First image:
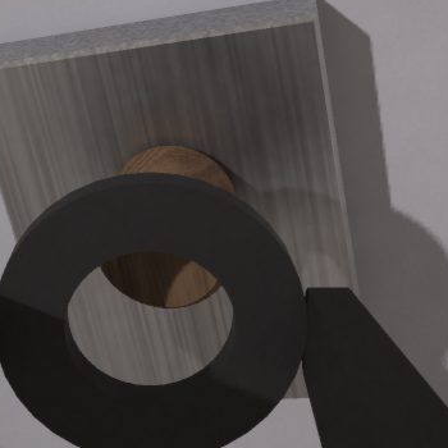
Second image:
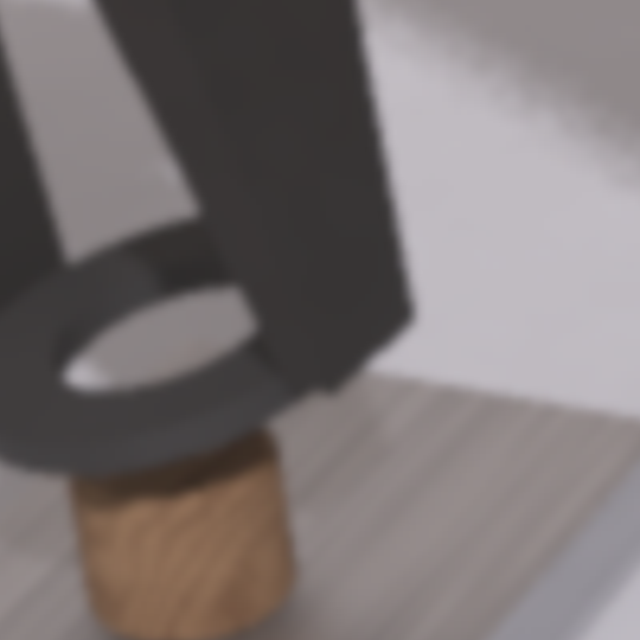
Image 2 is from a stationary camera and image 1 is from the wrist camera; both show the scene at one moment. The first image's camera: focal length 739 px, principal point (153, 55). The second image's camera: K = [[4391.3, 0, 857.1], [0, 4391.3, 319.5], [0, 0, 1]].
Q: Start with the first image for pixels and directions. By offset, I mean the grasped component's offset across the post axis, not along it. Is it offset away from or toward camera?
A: Away

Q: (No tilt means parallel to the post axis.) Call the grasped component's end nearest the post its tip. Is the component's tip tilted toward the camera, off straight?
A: No.

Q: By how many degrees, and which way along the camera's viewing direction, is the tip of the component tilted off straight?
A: 9° away from the camera

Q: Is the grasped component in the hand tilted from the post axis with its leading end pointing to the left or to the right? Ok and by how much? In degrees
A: left, 7°

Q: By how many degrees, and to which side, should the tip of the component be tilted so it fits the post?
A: 7° to the right

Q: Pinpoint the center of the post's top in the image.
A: (160, 256)

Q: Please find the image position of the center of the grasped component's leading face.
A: (150, 313)

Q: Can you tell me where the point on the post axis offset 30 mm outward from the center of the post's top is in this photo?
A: (127, 387)

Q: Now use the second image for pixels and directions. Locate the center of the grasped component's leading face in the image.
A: (177, 353)

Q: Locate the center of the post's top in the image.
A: (171, 449)

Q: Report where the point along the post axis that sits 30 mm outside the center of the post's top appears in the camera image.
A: (134, 218)

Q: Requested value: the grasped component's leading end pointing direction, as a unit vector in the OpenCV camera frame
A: [0.25, 0.83, 0.49]

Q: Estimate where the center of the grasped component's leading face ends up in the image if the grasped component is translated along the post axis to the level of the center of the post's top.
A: (190, 436)

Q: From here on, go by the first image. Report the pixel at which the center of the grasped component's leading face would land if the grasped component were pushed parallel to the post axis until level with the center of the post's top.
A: (160, 271)

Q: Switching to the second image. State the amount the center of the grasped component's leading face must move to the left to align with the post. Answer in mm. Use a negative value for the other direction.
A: 2.3

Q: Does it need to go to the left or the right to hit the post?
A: left
